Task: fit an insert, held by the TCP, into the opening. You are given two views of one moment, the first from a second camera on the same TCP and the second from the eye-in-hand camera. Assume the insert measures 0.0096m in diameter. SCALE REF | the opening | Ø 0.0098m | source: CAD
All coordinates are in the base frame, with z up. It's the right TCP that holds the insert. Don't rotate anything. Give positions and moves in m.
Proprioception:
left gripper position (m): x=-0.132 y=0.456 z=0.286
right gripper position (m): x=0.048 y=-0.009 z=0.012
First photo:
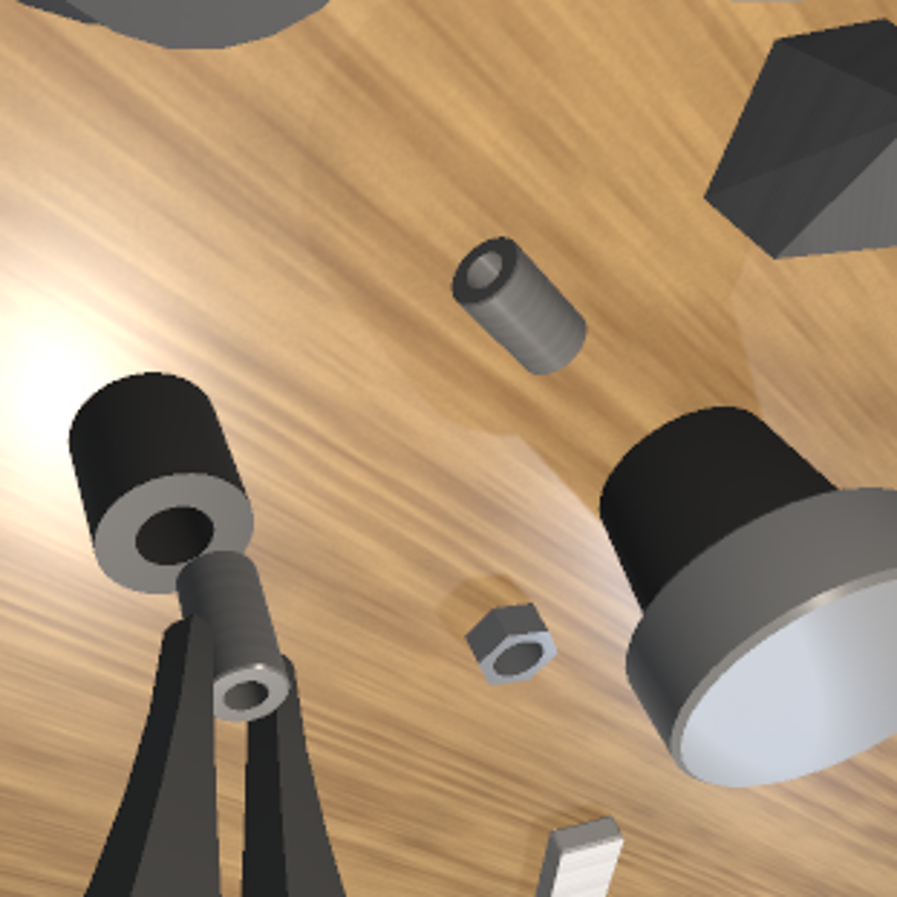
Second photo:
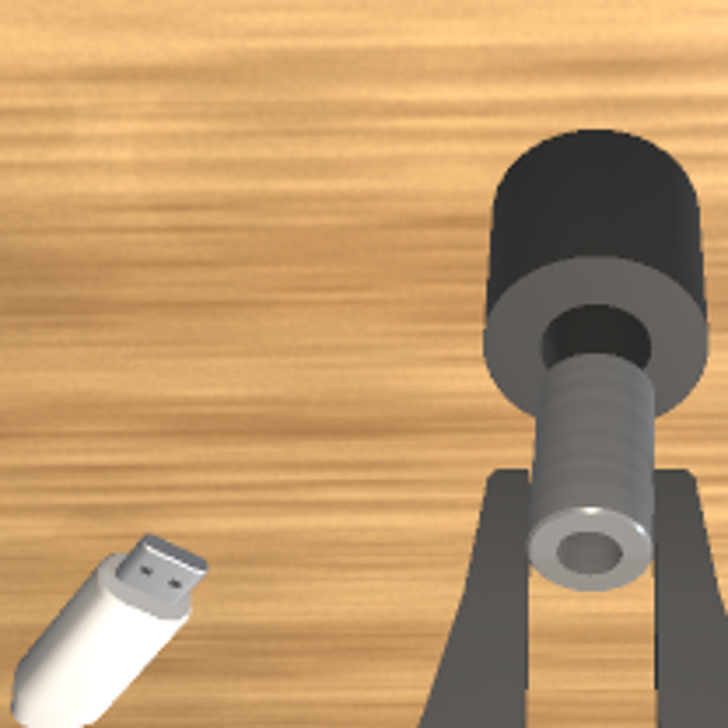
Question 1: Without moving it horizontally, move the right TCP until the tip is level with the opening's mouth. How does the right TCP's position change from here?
x=0.000 y=0.000 z=-0.011
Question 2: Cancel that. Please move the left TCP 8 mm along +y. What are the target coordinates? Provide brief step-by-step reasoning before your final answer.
Now at x=-0.132 y=0.456 z=0.286
Move by x=0.000 y=0.008 z=0.000
x: -0.132 + 0.000 = -0.132
y: 0.456 + 0.008 = 0.464
z: 0.286 + 0.000 = 0.286
Answer: x=-0.132 y=0.464 z=0.286
